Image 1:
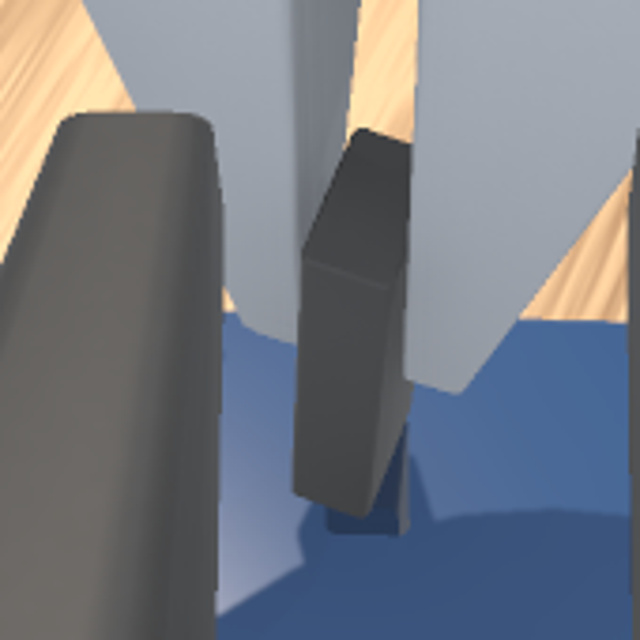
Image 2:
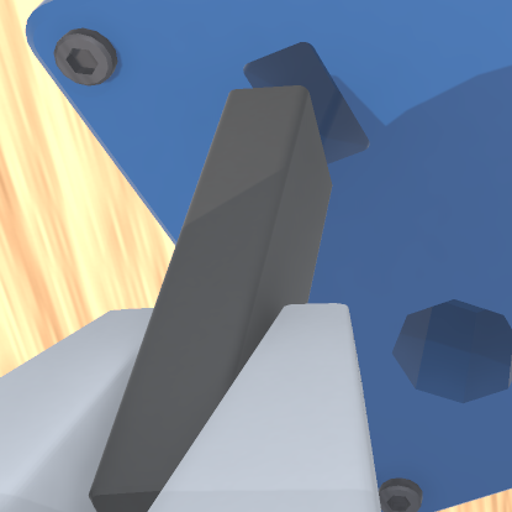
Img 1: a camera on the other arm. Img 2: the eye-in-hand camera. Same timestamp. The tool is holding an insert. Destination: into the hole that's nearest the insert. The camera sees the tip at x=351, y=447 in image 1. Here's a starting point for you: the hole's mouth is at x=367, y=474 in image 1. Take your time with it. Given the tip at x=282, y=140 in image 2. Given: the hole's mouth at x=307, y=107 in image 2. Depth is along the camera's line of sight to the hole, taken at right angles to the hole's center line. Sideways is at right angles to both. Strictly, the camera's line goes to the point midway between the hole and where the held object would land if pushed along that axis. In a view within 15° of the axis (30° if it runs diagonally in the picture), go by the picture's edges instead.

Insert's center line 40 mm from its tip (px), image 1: x=370, y=237
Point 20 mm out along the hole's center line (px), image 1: x=378, y=353
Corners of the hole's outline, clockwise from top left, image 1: x=326, y=413, x=408, y=416, x=409, y=536, x=324, y=534
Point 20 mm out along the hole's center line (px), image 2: x=256, y=218
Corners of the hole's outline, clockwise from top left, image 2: x=239, y=66, x=308, y=38, x=373, y=147, x=306, y=172
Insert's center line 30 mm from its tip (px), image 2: x=217, y=376
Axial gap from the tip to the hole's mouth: 5.0 mm
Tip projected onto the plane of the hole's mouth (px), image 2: x=294, y=115
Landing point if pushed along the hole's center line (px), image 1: x=349, y=476
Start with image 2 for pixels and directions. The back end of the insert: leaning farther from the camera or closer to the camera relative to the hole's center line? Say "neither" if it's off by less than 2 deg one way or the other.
Farther
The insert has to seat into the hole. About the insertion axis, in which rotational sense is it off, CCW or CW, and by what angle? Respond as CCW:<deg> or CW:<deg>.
CW:20
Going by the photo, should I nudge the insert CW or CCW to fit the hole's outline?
Nudge it 20° CCW.
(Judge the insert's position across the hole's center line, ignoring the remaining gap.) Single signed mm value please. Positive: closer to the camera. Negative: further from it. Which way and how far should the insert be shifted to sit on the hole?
1.5
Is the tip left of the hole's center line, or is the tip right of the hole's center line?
Left
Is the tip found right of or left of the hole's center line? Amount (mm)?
Left, 0.8 mm
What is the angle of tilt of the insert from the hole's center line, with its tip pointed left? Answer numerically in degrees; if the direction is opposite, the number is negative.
6
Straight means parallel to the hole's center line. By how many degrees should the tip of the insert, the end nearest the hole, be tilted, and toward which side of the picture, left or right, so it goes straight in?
6° to the right
